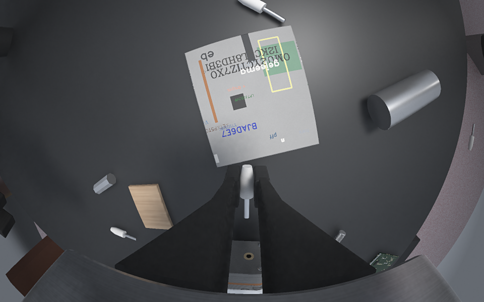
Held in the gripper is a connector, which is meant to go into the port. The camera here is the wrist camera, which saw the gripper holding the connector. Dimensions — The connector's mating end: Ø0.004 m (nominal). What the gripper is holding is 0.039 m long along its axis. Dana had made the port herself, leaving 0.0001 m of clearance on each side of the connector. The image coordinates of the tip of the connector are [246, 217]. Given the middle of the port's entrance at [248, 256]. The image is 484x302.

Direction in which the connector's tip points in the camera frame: [0.00, 0.96, 0.28]
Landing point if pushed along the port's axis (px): [245, 253]
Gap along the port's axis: 39 mm

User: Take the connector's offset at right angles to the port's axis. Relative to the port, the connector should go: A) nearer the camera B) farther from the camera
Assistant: A

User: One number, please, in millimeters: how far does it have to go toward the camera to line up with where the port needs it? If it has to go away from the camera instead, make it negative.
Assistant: +3 mm

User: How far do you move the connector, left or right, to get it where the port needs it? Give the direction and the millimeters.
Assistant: 3 mm right

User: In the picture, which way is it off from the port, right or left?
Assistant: left
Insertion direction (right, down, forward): [0.00, 0.96, 0.28]
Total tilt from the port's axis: 0°
